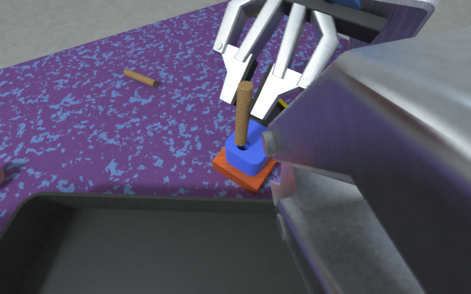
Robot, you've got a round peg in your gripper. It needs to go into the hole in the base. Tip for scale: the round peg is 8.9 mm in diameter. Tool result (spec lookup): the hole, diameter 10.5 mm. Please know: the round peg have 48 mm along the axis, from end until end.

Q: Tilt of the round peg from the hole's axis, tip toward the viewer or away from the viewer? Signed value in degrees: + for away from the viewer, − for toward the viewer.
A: -6
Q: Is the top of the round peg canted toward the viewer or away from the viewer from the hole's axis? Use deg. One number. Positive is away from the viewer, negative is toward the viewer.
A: +6
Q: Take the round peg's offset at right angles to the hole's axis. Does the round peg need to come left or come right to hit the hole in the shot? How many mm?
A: Right, 2 mm
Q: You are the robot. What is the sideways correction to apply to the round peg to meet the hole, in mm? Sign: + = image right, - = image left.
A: +2 mm
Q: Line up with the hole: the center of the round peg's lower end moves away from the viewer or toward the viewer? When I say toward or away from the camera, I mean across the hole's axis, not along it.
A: Away
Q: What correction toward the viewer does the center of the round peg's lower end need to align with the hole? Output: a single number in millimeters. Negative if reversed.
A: -5
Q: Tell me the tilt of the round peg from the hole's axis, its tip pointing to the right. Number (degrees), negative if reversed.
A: -1
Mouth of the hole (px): x=243, y=145
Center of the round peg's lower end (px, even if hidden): x=240, y=141
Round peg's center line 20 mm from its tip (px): x=242, y=122
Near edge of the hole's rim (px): x=242, y=150
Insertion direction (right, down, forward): [-0.01, 0.54, 0.84]
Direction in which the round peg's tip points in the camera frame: [-0.04, 0.63, 0.78]
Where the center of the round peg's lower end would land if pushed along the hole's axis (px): x=239, y=149
